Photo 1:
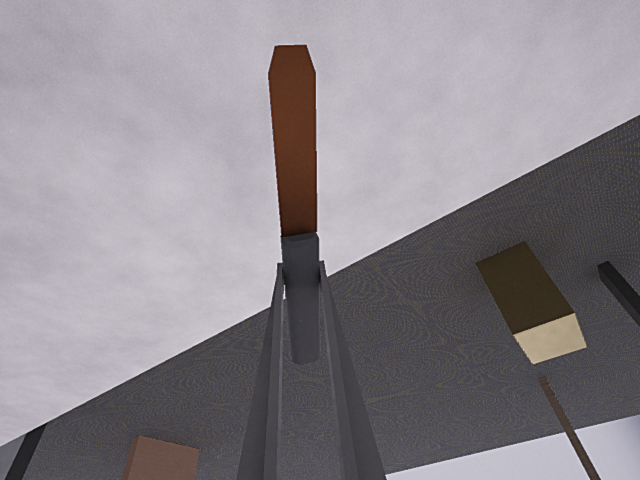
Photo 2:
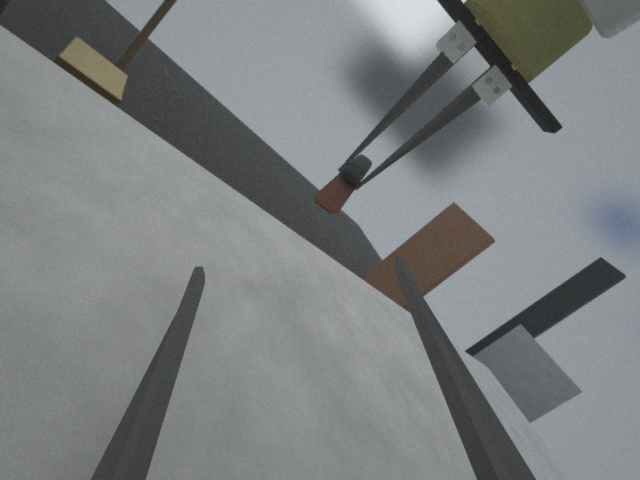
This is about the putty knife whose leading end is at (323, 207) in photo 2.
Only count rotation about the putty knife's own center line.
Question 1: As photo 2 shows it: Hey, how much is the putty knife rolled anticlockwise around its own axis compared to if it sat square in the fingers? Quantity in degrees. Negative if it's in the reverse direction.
+12
